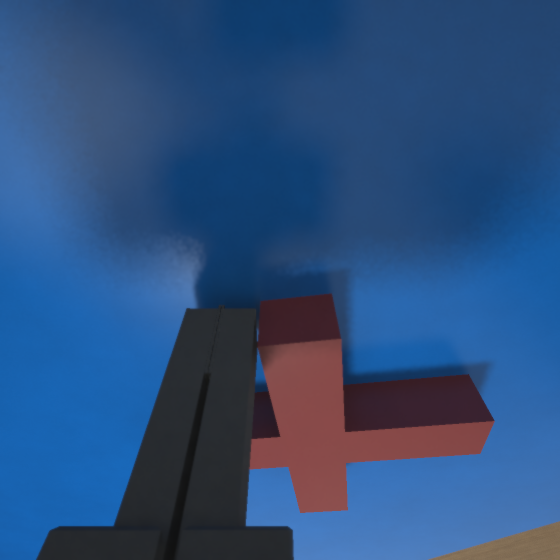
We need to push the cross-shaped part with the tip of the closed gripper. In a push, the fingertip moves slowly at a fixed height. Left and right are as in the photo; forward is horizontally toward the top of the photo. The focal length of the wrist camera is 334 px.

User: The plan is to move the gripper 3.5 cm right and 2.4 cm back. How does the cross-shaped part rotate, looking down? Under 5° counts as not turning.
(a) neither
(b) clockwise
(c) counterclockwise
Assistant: b
